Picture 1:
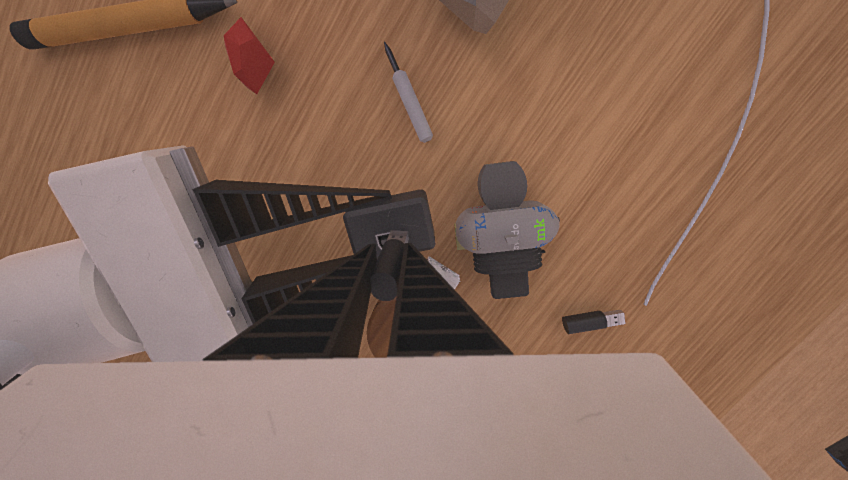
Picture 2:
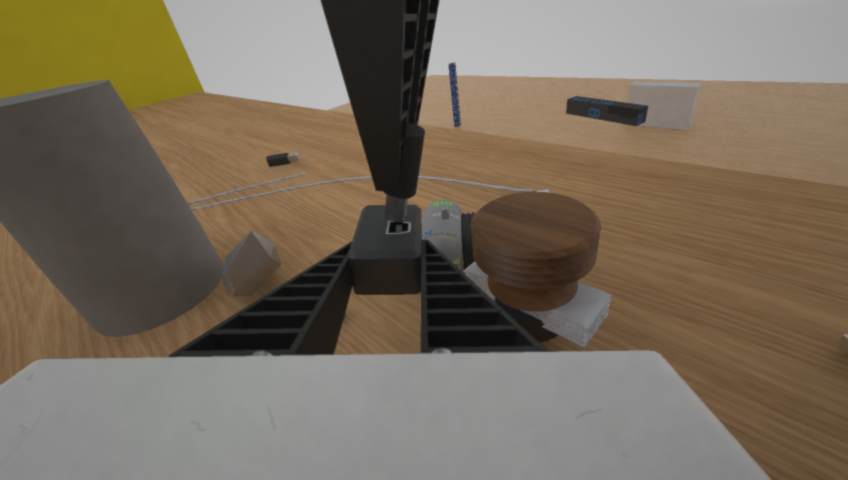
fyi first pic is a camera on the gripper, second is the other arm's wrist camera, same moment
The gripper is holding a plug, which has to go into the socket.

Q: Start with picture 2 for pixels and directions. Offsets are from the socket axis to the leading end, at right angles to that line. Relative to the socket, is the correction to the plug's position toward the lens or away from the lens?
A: Toward the lens
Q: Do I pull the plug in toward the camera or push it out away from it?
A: Pull it in toward the camera, 6 mm.
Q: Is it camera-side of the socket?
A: No.
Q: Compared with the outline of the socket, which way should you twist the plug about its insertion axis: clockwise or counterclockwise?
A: Twist it counterclockwise.
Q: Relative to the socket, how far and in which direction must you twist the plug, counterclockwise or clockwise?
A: Twist it 10° counterclockwise.
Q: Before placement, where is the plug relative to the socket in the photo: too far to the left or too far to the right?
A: It's too far to the left.
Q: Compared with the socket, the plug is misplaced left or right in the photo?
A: Left
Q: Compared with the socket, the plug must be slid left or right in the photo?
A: Right
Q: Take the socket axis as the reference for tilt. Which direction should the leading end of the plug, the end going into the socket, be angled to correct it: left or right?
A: right
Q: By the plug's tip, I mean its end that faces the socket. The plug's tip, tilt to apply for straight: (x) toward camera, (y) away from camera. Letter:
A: x
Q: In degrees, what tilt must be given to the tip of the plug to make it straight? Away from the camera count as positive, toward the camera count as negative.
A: -9°
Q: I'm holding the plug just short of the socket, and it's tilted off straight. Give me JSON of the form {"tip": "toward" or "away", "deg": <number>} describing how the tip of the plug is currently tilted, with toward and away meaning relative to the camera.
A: {"tip": "away", "deg": 9}
